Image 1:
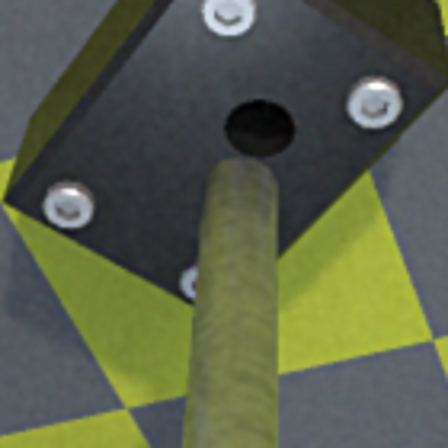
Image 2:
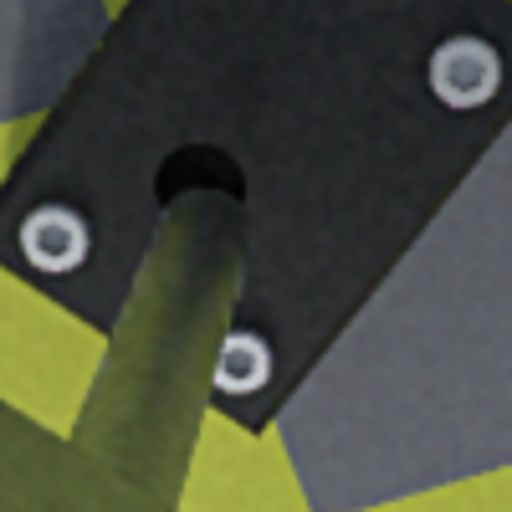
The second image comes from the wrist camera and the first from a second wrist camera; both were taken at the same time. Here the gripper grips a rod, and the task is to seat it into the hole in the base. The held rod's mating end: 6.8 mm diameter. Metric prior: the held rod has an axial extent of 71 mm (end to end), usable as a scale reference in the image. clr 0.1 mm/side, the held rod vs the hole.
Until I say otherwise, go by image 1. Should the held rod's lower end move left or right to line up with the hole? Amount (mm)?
right, 1.5 mm
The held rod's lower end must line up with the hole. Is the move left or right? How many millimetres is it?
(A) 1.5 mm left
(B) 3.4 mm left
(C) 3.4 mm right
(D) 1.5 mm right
D
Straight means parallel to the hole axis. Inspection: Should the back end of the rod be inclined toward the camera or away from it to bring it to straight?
The back end should be inclined 1.7° away from the camera.
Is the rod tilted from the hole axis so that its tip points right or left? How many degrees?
left, 1.5 deg
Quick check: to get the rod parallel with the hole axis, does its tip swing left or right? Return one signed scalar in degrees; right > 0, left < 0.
1.5
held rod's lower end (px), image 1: [240, 188]
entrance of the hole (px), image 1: [260, 129]
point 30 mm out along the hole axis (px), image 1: [246, 347]
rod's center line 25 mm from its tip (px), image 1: [232, 385]
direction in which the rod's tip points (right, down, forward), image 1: [0.02, -0.56, 0.83]
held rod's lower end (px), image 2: [206, 233]
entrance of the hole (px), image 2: [200, 187]
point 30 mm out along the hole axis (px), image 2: [148, 345]
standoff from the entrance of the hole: 9.7 mm
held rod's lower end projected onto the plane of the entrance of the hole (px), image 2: [219, 189]
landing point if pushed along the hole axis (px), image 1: [244, 128]
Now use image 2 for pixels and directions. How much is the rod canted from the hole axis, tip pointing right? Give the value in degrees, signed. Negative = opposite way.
1.1
